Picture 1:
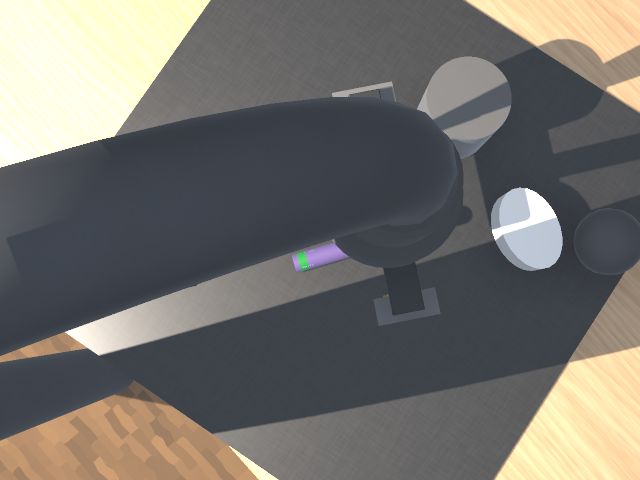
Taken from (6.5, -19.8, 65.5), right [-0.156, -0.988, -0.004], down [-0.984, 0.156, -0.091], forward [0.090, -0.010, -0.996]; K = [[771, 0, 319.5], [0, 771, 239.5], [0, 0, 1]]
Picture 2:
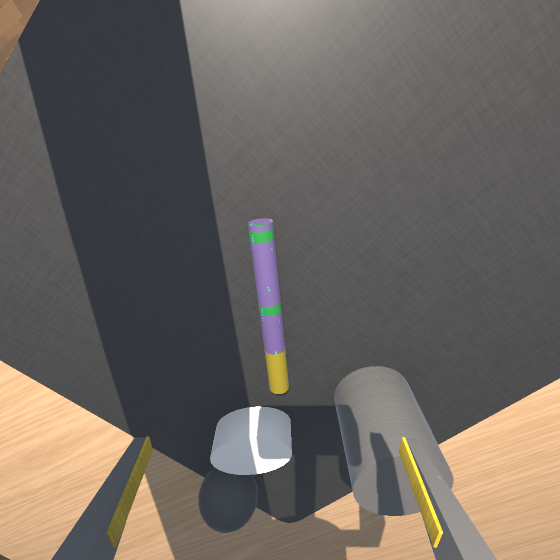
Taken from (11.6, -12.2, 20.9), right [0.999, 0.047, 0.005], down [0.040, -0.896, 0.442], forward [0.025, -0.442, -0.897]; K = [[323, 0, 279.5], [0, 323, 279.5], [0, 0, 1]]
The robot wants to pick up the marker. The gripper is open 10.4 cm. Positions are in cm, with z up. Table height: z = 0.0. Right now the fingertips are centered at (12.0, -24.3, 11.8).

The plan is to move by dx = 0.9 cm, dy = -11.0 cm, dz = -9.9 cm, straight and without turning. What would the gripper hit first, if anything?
The cylinder

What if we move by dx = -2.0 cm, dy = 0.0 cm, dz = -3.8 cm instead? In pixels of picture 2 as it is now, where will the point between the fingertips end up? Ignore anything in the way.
(238, 377)

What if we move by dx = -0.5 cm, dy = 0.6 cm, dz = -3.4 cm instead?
(266, 375)

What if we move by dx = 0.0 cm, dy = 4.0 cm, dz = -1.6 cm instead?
(280, 341)

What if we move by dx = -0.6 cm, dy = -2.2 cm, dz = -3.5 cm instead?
(263, 413)

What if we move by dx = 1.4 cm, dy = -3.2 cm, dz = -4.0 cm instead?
(299, 418)

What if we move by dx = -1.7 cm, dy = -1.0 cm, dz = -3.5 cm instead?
(243, 395)

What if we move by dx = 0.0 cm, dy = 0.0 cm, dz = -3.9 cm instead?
(276, 376)

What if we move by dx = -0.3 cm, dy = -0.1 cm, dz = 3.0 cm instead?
(267, 523)
